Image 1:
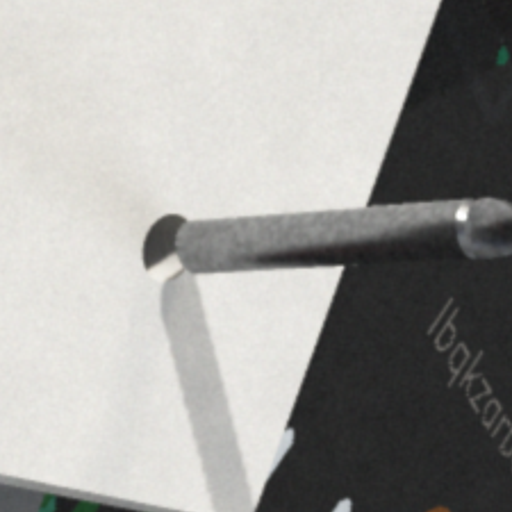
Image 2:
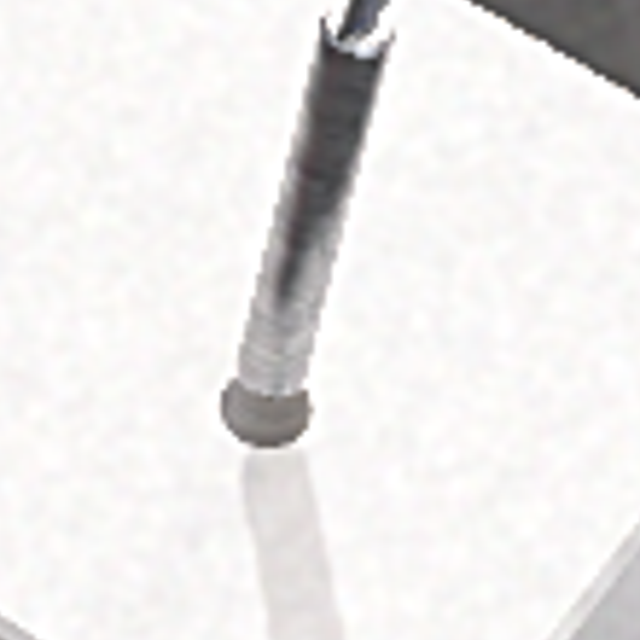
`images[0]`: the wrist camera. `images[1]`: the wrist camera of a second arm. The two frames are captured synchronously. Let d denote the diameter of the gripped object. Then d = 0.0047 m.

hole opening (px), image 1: [168, 247]
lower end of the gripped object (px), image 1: [190, 247]
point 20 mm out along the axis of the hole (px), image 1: [343, 307]
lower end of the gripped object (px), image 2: [269, 377]
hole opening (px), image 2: [265, 408]
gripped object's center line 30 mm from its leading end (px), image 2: [359, 21]
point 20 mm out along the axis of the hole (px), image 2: [285, 240]
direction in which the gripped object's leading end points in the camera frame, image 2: [-0.10, 0.77, 0.63]
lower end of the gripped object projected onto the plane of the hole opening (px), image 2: [266, 398]
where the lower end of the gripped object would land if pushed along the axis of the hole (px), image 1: [168, 240]
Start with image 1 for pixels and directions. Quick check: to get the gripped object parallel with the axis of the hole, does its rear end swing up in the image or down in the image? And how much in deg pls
down, 17°
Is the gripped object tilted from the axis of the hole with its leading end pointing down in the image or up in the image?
down
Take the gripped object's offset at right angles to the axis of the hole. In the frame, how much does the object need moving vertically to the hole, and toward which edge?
0.6 mm, toward the bottom edge
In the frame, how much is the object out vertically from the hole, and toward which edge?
0.6 mm, toward the top edge
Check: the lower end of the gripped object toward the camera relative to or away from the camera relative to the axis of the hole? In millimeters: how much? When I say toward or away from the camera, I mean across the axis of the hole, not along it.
toward, 0.3 mm
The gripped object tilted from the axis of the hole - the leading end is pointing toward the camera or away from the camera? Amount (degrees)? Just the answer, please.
away, 2°
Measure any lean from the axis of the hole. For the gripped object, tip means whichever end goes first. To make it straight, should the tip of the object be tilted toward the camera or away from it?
The tip should be tilted 2° toward the camera.
